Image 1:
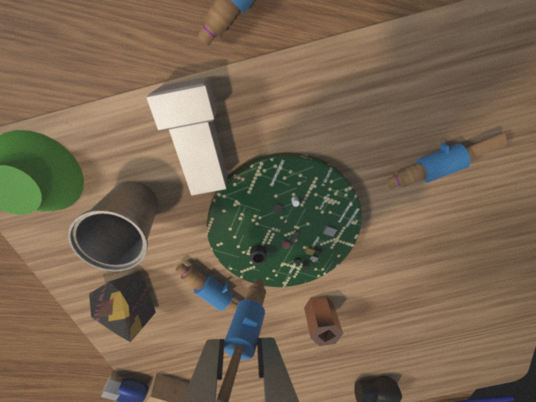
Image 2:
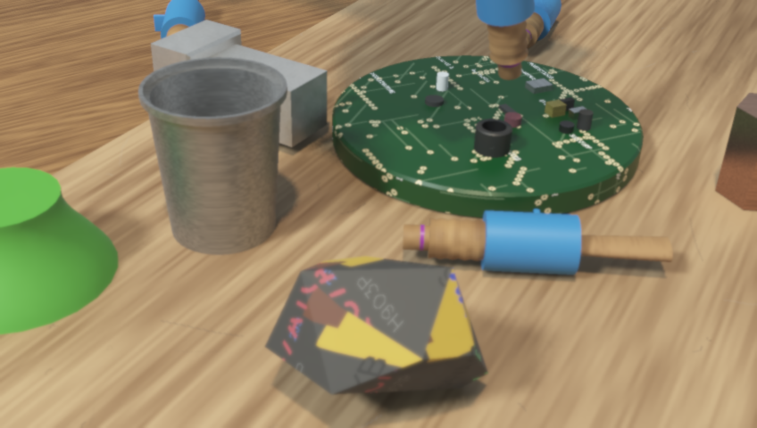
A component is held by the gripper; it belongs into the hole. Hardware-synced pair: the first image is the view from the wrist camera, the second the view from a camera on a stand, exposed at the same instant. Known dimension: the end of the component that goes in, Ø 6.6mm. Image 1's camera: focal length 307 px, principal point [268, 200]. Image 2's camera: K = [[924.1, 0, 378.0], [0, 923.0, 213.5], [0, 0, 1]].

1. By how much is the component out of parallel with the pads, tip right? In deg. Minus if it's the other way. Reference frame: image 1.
15
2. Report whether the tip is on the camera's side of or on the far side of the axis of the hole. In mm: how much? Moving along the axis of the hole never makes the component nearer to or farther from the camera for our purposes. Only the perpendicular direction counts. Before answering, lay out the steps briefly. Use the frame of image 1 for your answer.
Image 1: tip at [259, 282], hole at [258, 258]
Image 2: tip at [510, 73], hole at [494, 126]
Let g be the gap along the axis, d the offset away from image 1's camera, and s the offset to the right in image 1
s ≈ -0.3 mm
In image 1 it looks 14.2 mm out along the axis: 0.64 g + 0.77 d = 14.2
In image 2 it looks 15.1 mm out along the axis: 0.89 g - 0.24 d + 0.38 s = 15.1
Solving: g = 18.0 mm, d = 3.5 mm
=> 3.5 mm to the far side
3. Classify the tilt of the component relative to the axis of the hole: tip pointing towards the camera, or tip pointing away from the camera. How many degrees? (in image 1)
1° away
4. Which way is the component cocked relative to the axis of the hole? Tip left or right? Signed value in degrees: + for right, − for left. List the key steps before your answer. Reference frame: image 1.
Tip at [259, 282]
50 mm back along its center line: [234, 361]
If it were straight, that would be at [264, 363]
The difference has a component of 29.8 px left
At about 2.25 px/mm, that's 29.8 / 2.25 = 13.2 mm
Its back end leans asin(13.2 / 50) = 15° that way, so its tip points right
=> 15
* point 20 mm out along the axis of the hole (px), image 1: [260, 280]
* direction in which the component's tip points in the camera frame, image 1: [0.20, -0.47, 0.86]
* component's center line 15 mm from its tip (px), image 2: [506, 27]
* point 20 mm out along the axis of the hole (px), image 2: [500, 62]
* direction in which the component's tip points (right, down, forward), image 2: [0.16, 0.71, 0.68]
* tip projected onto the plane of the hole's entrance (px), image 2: [503, 130]
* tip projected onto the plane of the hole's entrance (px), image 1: [258, 262]
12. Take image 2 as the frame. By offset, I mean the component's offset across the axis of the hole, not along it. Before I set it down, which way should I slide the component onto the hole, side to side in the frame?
Left
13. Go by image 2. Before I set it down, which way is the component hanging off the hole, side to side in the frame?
Right
